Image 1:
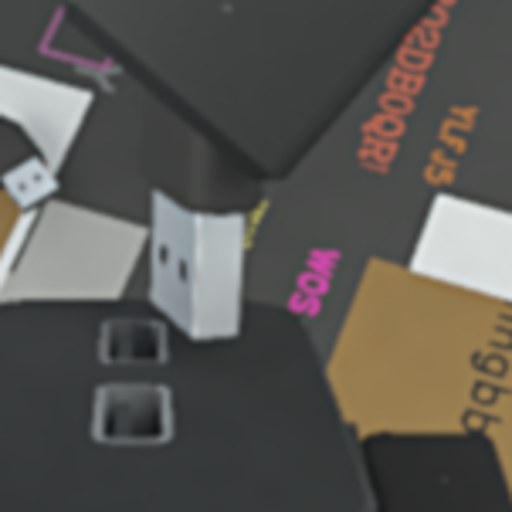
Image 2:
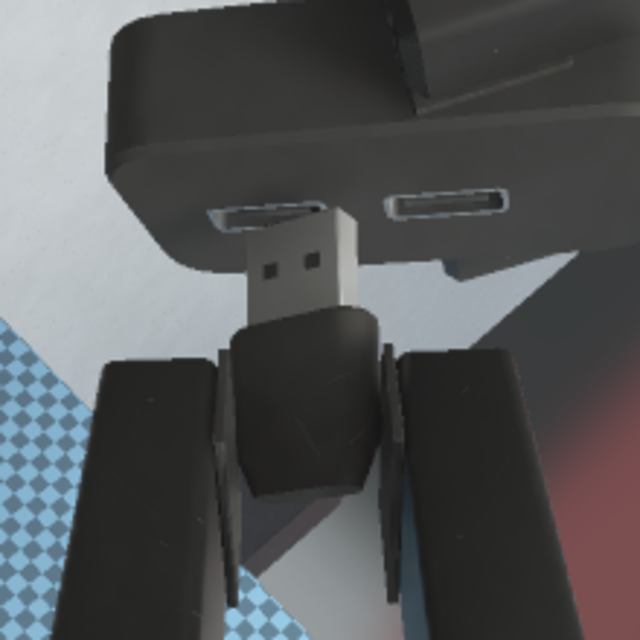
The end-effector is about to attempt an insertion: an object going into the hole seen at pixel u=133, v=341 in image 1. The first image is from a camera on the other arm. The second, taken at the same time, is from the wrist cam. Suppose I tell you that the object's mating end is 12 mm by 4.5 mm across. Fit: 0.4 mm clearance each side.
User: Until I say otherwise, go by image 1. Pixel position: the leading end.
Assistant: [193, 318]
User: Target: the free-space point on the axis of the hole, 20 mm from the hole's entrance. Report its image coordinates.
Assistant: [134, 136]
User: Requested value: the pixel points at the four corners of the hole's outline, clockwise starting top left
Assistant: [108, 322], [159, 323], [160, 361], [105, 360]
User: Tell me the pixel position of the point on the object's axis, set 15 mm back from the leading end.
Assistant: [199, 160]
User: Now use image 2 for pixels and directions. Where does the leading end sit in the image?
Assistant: [300, 225]
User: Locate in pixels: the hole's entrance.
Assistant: [269, 216]
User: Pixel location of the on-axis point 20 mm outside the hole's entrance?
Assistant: [266, 379]
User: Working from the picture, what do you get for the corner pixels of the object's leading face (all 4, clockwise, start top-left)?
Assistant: [244, 230], [337, 204], [356, 219], [265, 244]
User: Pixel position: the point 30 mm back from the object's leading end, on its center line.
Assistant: [307, 484]
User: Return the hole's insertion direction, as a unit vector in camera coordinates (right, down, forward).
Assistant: [0.02, -0.98, 0.19]
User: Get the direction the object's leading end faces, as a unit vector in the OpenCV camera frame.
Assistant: [-0.02, -0.98, 0.22]
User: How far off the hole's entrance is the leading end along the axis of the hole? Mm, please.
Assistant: 3.8 mm
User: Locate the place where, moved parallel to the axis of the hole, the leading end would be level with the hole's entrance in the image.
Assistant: [300, 193]
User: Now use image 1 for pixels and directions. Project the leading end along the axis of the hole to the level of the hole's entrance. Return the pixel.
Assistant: [192, 356]
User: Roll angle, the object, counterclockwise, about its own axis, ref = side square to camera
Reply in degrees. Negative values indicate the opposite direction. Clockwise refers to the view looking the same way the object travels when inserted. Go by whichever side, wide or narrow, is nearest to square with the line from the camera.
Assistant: 22
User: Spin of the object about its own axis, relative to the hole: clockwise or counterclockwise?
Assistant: counterclockwise
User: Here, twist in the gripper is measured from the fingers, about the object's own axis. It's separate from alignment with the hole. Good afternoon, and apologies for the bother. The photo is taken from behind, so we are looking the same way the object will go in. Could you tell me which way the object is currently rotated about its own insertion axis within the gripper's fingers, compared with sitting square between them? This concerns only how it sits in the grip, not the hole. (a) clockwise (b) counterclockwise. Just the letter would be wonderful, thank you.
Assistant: b
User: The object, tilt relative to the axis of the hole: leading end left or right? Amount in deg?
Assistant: left, 1°
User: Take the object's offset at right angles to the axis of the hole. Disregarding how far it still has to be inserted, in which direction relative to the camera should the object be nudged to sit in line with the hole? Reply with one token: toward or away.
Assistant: away
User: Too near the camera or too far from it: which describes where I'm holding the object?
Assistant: Too near the camera.
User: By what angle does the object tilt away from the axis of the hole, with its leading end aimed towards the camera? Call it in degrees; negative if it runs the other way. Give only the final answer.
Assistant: -2
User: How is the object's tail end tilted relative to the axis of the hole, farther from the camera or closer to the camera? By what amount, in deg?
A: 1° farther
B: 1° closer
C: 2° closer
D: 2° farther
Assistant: C
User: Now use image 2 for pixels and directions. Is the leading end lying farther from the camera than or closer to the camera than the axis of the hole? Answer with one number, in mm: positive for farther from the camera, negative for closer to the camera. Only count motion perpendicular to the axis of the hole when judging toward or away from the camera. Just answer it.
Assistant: -6.6
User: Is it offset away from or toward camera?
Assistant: Toward
